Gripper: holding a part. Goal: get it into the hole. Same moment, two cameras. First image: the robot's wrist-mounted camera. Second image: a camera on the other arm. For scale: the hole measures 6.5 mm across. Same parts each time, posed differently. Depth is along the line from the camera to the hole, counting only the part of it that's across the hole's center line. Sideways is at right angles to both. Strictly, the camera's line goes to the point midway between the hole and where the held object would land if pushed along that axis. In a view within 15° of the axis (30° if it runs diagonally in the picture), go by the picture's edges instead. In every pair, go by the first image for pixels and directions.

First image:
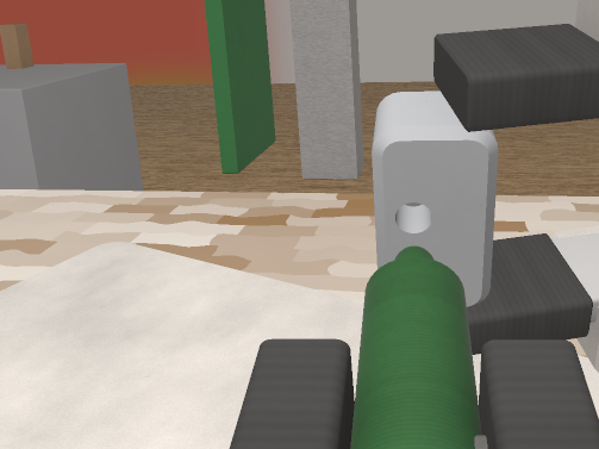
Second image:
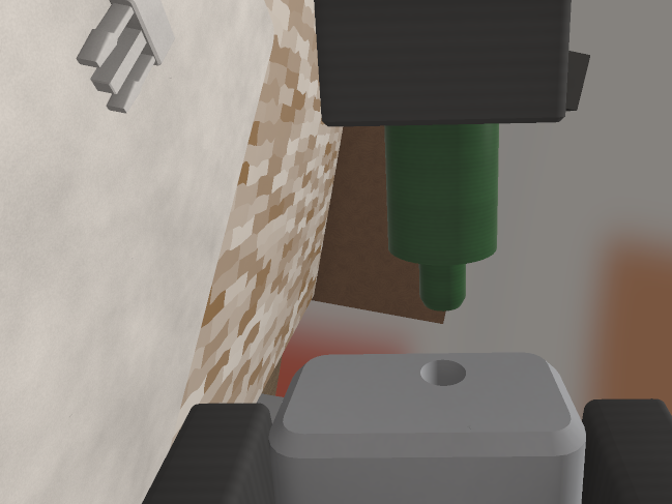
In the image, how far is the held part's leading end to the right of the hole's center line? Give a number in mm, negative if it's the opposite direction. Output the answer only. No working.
0.0

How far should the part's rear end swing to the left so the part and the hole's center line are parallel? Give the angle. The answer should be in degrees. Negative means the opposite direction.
0

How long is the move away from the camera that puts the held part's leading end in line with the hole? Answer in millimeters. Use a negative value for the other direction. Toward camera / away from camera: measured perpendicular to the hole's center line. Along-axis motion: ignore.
0.0
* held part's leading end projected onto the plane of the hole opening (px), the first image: (413, 218)
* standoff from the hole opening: 10.8 mm

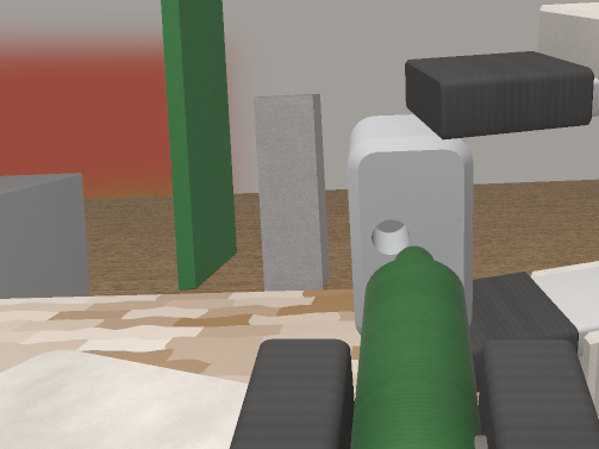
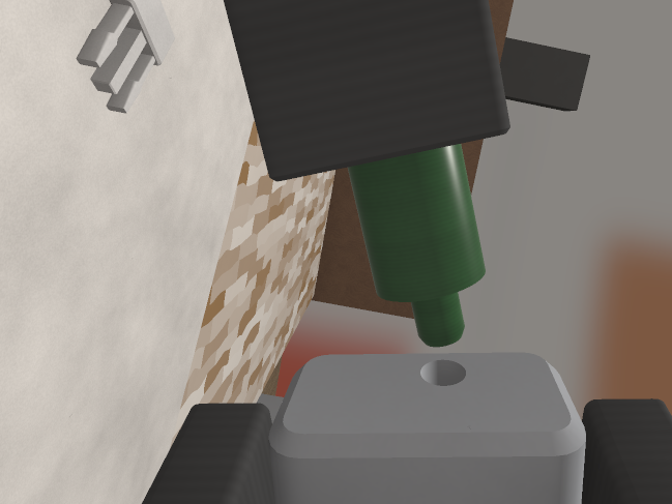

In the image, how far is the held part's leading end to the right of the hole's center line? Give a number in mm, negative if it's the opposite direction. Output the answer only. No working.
3.4

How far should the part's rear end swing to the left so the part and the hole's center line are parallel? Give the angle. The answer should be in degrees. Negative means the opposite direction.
-5

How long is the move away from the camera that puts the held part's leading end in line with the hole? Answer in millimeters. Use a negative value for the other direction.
-0.4
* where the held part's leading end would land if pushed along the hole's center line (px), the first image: (410, 237)
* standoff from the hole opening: 7.4 mm

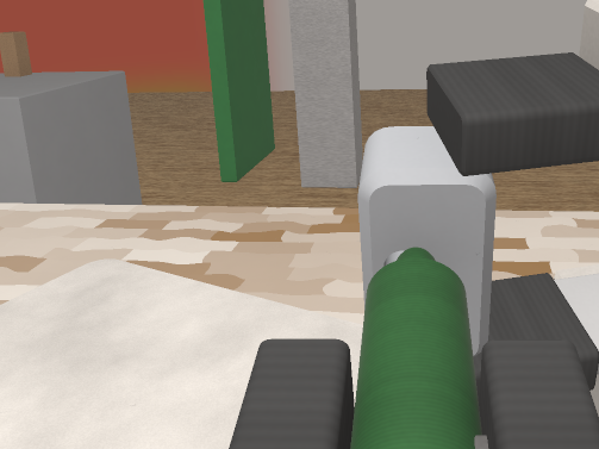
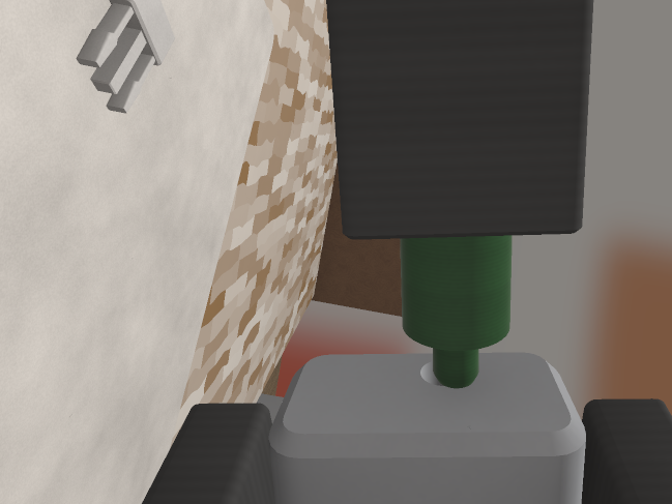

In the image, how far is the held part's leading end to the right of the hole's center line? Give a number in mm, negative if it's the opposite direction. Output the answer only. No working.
1.9

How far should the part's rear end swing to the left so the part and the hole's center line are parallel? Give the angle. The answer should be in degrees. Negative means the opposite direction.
0

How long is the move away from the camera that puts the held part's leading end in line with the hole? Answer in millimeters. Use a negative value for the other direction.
1.7
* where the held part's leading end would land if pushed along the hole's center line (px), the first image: (415, 258)
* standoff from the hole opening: 0.4 mm

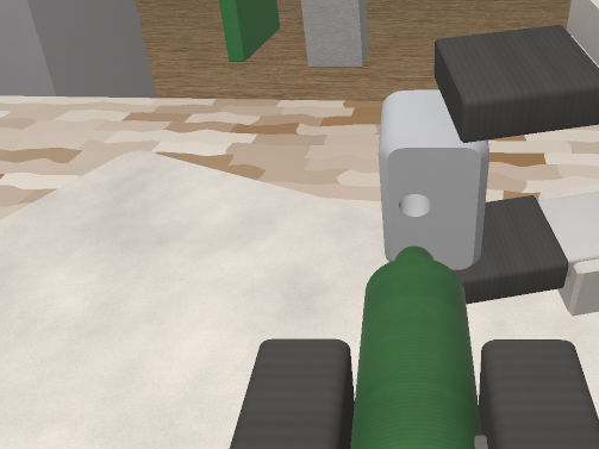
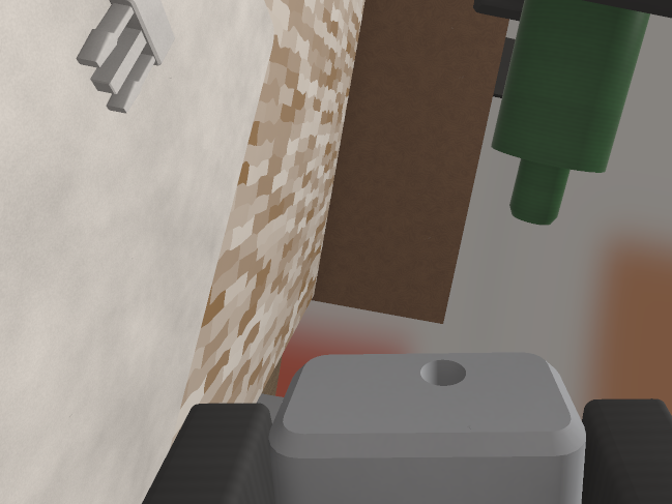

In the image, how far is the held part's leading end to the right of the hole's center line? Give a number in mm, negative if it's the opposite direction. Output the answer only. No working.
-0.2

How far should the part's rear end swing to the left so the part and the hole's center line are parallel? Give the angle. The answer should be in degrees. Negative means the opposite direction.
1

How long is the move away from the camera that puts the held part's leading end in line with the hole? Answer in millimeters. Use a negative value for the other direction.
11.7
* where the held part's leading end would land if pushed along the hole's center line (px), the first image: (414, 162)
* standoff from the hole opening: 22.6 mm

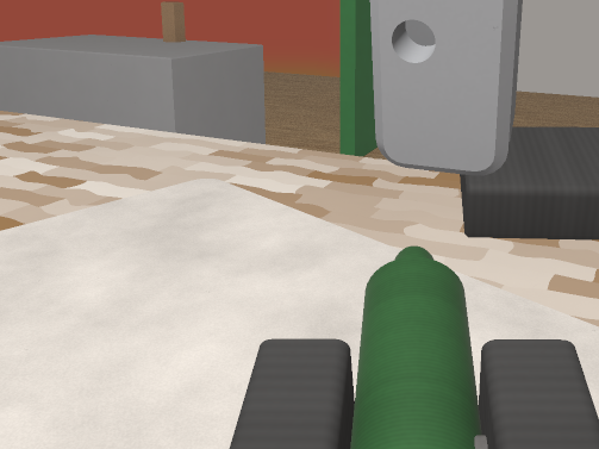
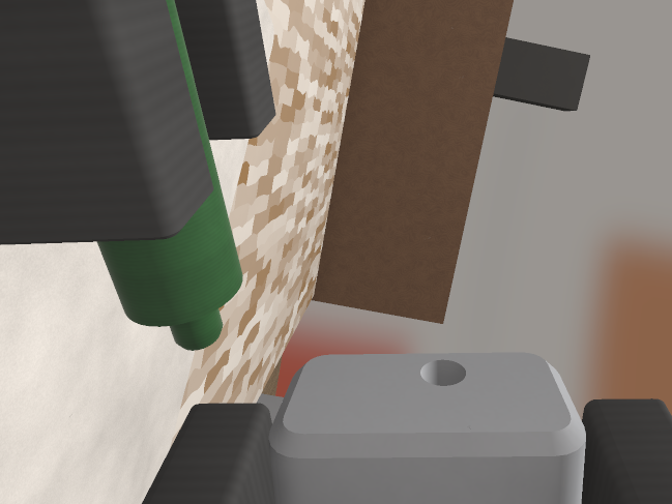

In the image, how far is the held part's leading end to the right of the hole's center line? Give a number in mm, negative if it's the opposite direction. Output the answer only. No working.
14.5

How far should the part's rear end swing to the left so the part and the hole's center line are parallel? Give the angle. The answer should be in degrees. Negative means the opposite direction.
13

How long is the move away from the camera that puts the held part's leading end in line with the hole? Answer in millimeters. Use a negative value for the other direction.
-30.1
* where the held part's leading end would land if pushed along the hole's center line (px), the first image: (423, 233)
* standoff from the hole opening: 6.8 mm

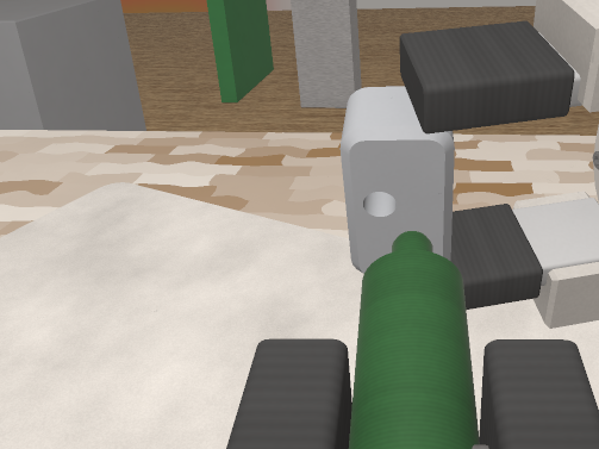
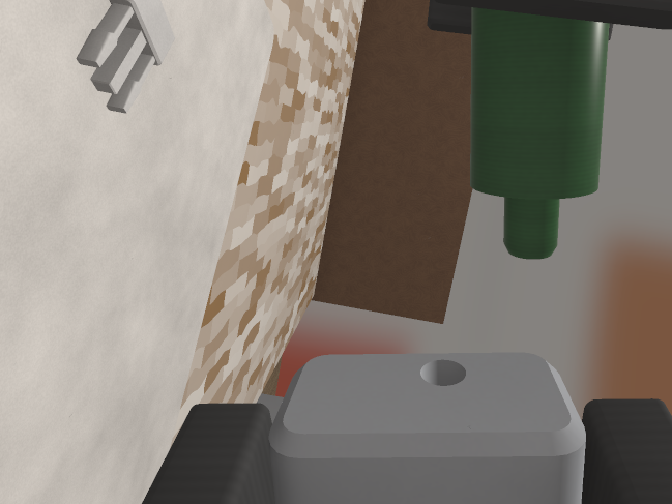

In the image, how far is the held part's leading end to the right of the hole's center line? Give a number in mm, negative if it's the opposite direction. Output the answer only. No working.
5.8

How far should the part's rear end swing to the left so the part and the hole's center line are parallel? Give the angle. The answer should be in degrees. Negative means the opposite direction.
0

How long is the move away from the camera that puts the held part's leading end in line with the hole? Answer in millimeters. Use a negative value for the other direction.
10.6
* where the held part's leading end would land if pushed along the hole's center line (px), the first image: (411, 162)
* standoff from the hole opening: 20.2 mm
